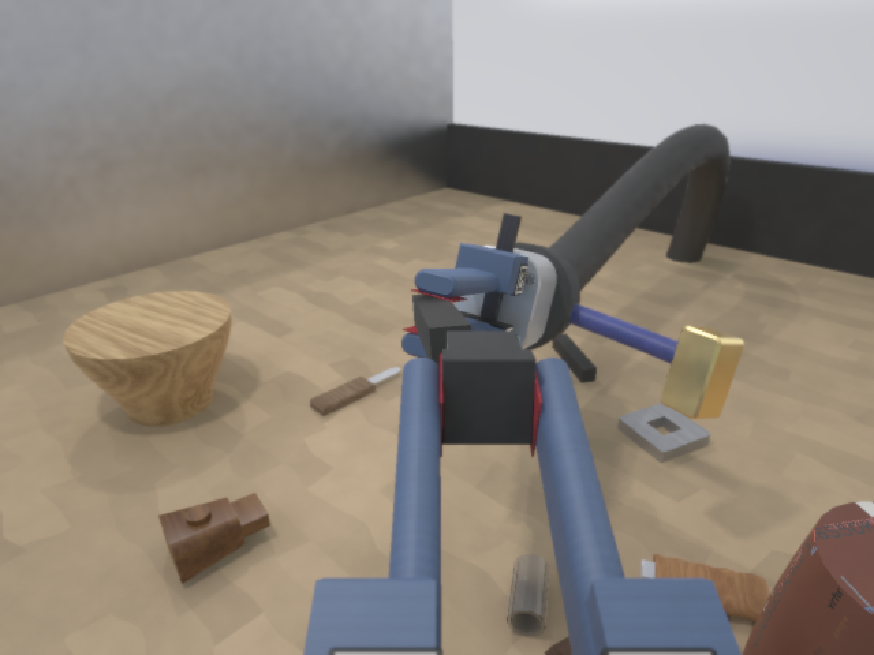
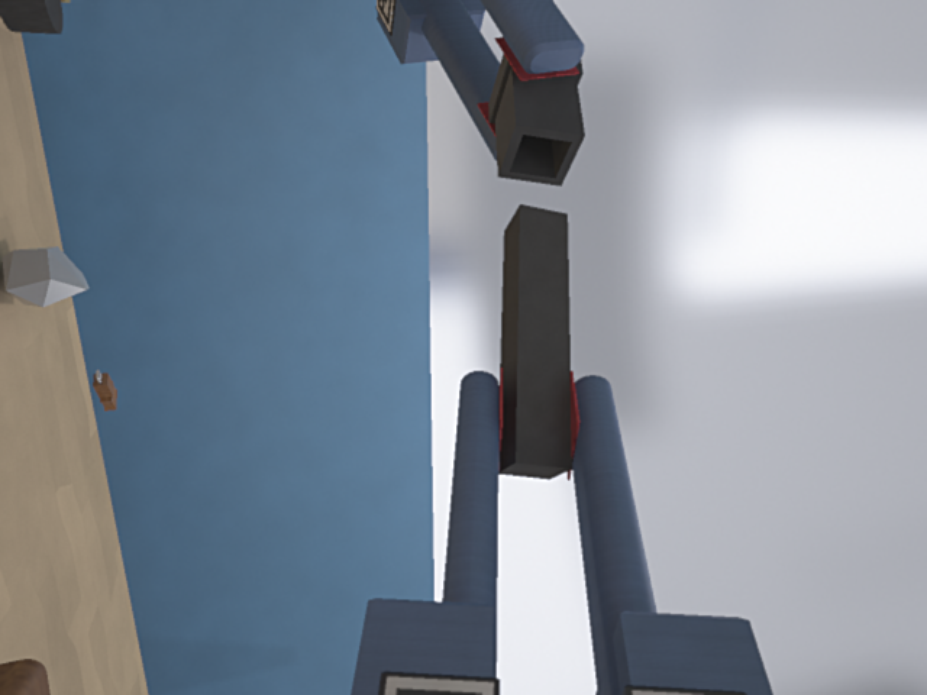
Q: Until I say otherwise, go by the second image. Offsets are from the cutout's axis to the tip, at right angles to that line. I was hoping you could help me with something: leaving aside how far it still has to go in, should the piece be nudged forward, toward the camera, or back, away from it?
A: forward
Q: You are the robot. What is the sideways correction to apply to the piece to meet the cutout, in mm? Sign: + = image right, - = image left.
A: +3.0 mm
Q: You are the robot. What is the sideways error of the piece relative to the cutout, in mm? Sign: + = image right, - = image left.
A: -3.0 mm
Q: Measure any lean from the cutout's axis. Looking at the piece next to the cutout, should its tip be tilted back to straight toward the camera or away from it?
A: Its tip should be tilted back away from the camera.
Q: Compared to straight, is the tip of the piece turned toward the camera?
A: Yes
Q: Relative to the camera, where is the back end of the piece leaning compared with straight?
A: Away from the camera
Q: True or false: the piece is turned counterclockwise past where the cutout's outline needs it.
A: False
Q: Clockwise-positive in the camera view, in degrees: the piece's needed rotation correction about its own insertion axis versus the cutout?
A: -4°
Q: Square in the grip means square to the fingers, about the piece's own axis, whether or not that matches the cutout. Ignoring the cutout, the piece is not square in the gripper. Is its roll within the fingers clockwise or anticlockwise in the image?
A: Clockwise
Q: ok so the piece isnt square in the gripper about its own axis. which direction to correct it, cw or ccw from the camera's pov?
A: ccw
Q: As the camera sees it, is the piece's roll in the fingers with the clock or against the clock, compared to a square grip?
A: with the clock
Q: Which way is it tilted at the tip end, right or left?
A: right
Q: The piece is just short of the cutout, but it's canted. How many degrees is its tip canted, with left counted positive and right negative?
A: -4°
